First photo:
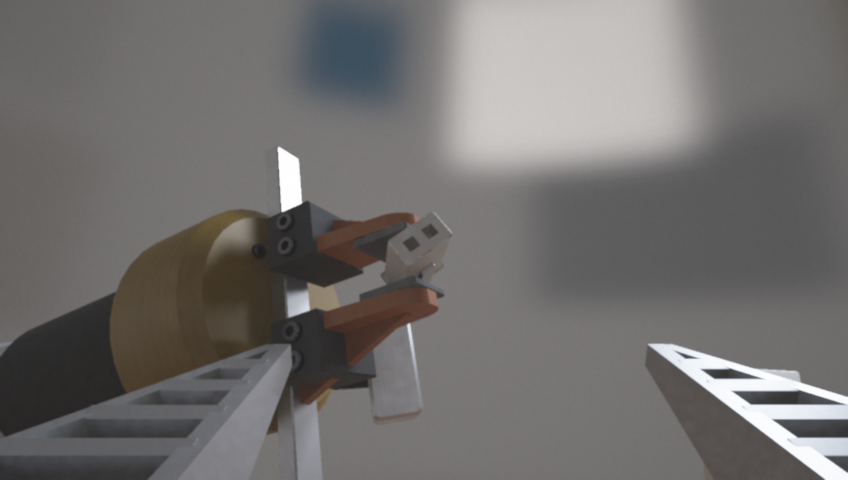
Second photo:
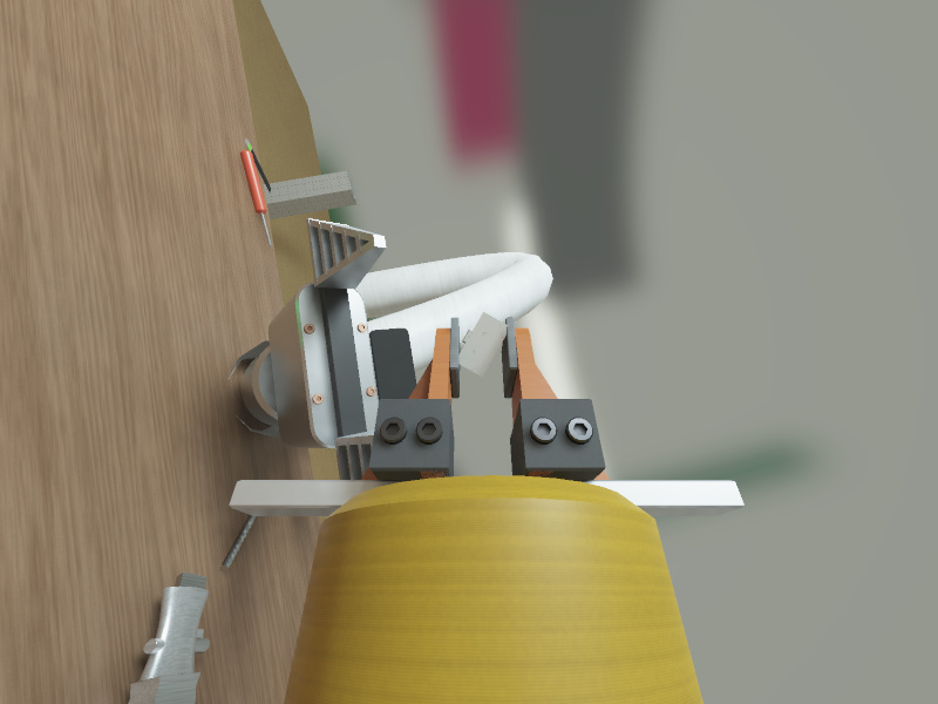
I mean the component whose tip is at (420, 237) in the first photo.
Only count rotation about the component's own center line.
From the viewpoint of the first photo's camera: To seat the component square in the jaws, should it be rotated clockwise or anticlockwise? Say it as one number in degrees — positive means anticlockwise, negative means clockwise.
-29
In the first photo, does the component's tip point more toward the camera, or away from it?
toward
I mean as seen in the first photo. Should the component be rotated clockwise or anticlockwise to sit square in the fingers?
clockwise
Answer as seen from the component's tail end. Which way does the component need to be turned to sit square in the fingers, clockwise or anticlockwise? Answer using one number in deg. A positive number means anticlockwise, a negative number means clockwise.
29
